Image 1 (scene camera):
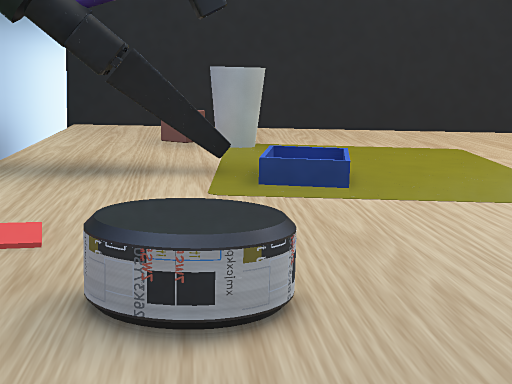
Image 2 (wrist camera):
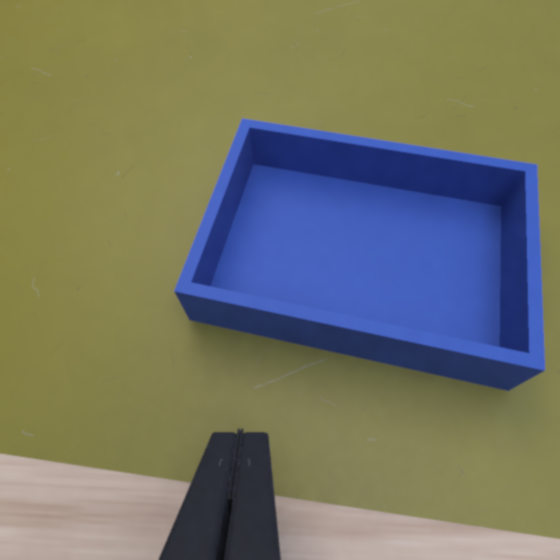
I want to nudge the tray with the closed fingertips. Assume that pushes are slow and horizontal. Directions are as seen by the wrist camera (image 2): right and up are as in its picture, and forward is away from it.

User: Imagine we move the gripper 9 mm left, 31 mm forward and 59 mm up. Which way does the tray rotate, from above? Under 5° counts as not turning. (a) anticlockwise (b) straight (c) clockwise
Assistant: c

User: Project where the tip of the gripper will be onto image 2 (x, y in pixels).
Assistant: (222, 238)

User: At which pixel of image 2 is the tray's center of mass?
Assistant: (361, 248)
